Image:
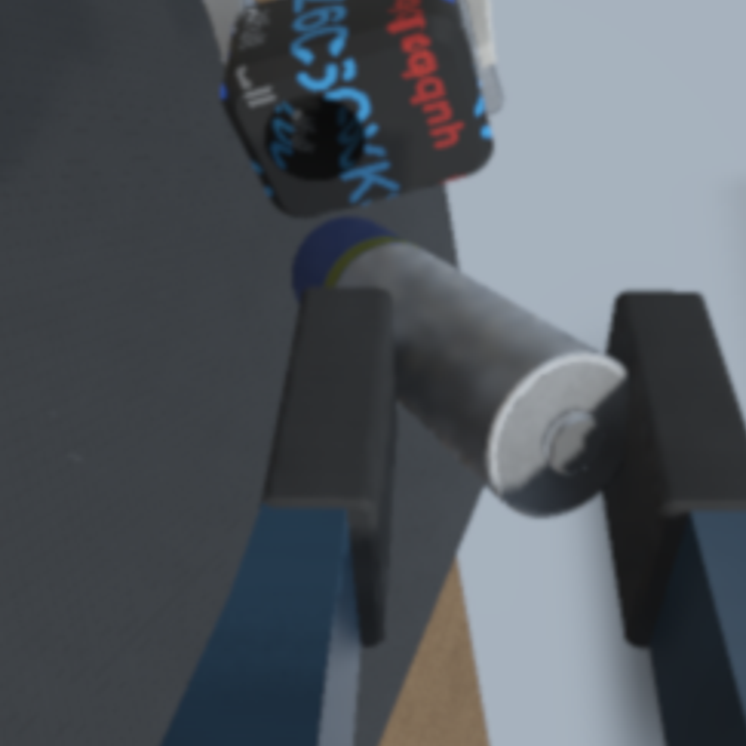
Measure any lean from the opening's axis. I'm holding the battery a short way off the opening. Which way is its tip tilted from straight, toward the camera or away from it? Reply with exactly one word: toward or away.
away

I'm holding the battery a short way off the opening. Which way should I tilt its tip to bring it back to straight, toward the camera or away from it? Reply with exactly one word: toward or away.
toward

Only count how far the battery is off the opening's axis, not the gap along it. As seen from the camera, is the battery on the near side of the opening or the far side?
far

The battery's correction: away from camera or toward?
Toward the camera.

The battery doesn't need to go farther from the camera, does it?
No, it doesn't.

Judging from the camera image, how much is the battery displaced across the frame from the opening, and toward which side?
4.0 mm toward the right

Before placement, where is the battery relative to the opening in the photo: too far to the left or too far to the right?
It's too far to the right.

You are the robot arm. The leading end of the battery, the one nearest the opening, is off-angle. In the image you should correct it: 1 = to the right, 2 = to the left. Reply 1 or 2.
1
